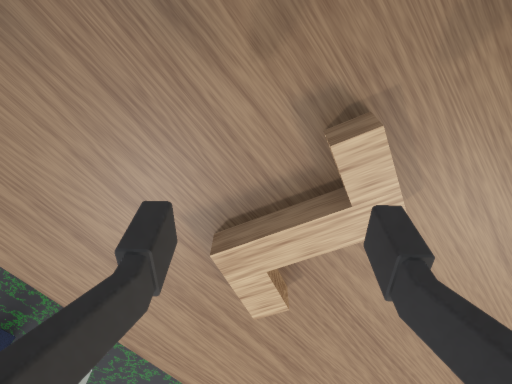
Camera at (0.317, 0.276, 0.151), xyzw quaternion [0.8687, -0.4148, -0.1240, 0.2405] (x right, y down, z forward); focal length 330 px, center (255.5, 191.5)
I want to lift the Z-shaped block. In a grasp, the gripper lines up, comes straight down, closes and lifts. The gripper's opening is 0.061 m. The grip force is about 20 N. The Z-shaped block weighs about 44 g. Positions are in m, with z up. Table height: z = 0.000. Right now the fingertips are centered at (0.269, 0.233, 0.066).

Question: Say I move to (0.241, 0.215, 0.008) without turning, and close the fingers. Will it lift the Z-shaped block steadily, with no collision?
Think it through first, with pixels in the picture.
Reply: Open fingertips: (201, 206) and (317, 208)
Their height above the table: 0.008 m
Way in: a finger hits the Z-shaped block at (321, 234).
Answer: No.

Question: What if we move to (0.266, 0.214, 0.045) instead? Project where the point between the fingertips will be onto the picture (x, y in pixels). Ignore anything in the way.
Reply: (302, 222)

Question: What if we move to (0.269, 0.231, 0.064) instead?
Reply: (276, 223)
